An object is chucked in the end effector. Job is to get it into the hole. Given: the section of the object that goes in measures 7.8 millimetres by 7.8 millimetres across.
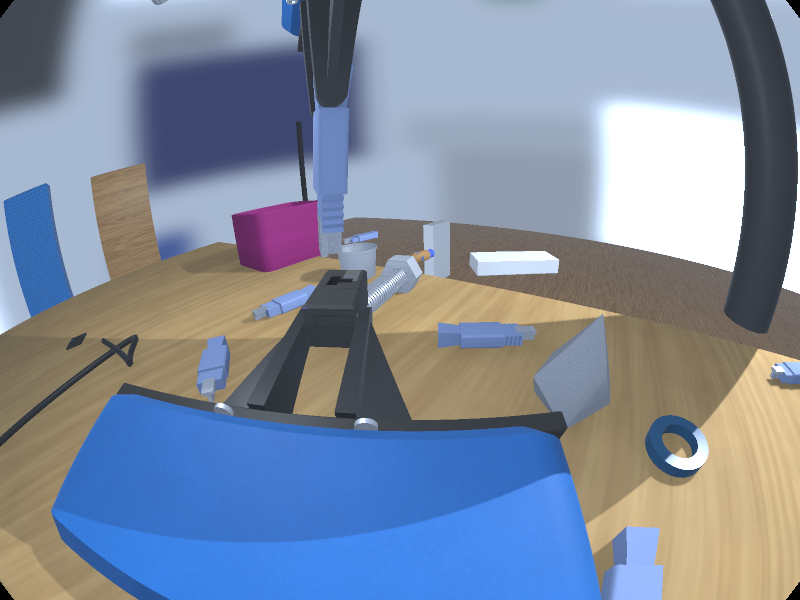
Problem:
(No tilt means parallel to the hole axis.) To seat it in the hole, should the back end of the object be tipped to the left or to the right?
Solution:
left
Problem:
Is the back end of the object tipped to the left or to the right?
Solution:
right
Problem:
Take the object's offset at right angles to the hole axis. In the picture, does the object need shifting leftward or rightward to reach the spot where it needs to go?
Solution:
It needs shifting rightward.
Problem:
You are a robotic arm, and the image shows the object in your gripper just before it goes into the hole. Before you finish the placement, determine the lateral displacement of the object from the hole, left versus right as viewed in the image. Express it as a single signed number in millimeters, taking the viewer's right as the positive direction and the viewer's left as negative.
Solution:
-3 mm
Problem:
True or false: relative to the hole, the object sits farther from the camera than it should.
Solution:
False
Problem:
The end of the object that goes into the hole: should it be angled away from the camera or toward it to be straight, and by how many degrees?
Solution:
Toward the camera, 6°
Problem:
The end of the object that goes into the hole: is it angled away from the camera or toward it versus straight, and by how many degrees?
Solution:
Away from the camera, 6°
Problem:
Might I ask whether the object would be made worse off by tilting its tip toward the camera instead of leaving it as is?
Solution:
No
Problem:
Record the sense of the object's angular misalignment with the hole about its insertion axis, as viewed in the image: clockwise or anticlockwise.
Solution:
anticlockwise
